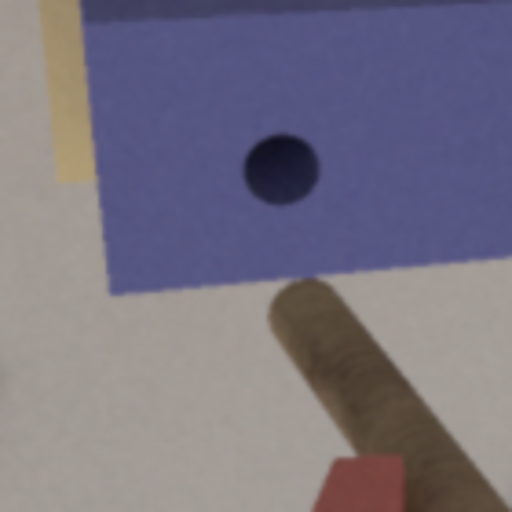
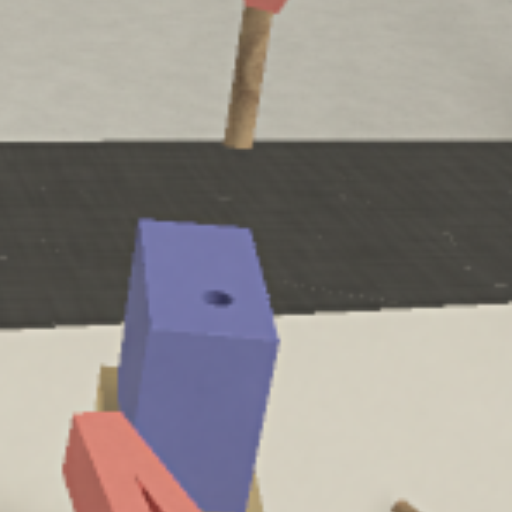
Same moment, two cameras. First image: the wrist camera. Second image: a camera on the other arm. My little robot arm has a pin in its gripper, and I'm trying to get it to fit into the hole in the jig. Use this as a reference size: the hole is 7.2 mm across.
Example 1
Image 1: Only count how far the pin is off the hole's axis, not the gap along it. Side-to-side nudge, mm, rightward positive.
2 mm
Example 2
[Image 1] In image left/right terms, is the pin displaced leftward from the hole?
Yes
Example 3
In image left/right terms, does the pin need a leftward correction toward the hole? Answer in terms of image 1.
No
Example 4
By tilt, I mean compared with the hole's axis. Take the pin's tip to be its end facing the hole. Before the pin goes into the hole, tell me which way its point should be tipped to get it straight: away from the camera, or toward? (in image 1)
Away
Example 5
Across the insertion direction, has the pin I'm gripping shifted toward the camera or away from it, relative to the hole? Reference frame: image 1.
It has shifted toward the camera.
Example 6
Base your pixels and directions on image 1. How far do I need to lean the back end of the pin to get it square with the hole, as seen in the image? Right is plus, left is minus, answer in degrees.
-8°
